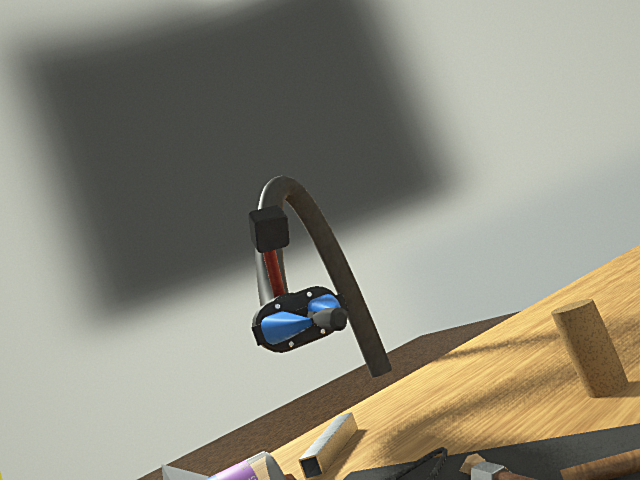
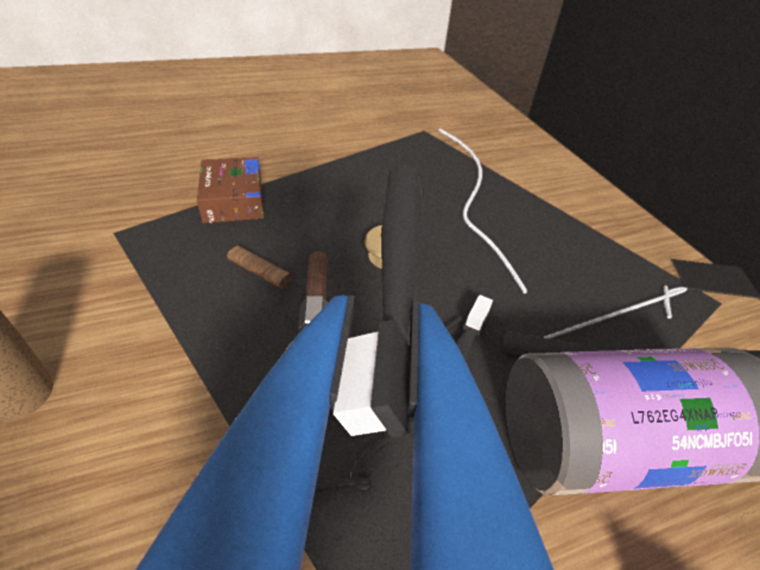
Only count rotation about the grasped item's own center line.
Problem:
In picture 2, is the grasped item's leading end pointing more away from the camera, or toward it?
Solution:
away

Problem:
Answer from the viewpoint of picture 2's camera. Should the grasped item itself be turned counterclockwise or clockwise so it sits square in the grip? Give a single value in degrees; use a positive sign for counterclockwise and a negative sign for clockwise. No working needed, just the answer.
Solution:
-26.9

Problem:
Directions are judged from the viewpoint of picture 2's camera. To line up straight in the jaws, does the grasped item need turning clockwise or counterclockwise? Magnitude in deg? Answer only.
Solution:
26.9° clockwise

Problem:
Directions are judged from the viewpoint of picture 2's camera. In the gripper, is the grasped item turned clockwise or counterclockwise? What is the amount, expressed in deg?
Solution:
26.9° counterclockwise

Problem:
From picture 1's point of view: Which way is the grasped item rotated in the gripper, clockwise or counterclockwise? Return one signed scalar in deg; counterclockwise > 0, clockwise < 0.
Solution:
-26.9
